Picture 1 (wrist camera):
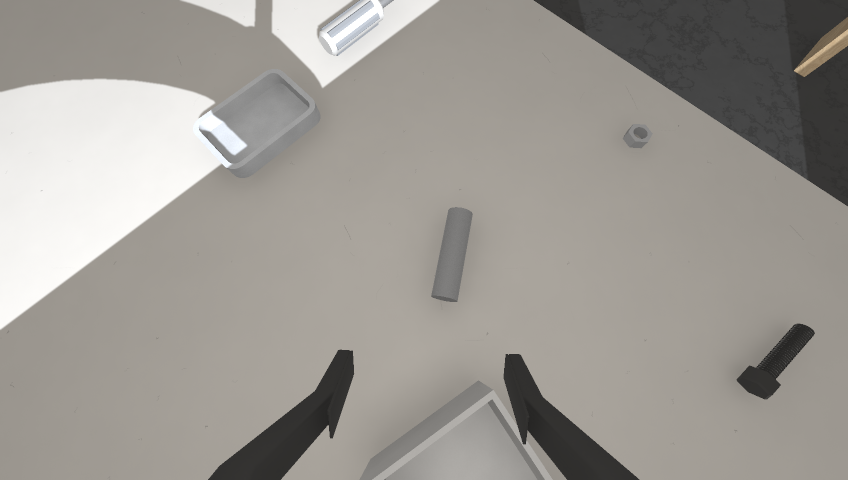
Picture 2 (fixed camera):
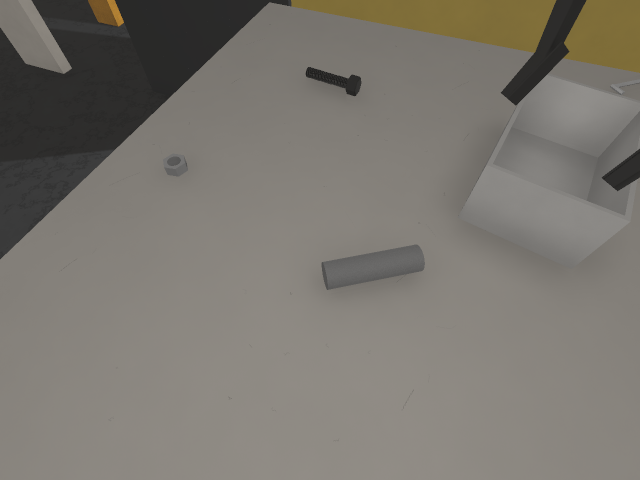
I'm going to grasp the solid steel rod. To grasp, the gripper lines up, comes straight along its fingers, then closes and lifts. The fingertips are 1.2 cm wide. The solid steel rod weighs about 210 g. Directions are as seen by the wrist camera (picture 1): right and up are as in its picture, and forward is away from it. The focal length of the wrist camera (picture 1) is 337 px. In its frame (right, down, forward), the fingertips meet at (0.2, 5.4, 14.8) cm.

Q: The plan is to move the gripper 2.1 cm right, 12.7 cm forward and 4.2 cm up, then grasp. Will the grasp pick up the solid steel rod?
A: Yes

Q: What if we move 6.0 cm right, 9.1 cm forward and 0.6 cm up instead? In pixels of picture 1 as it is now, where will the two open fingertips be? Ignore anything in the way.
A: (464, 307) and (558, 309)

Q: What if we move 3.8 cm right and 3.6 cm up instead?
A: (439, 279) and (590, 282)

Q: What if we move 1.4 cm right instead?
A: (386, 361) and (537, 365)

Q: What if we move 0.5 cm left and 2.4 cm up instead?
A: (341, 307) and (492, 310)

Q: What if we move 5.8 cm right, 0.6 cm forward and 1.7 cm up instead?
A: (483, 320) and (629, 323)

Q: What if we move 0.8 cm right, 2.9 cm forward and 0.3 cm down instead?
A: (379, 348) and (505, 351)
